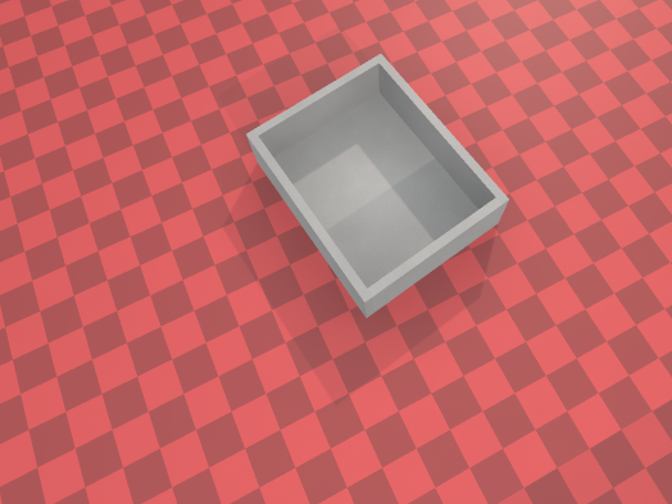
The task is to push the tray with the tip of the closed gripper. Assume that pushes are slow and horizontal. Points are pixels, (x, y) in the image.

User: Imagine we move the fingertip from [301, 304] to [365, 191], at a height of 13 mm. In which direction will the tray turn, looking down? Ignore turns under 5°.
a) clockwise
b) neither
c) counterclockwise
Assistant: b
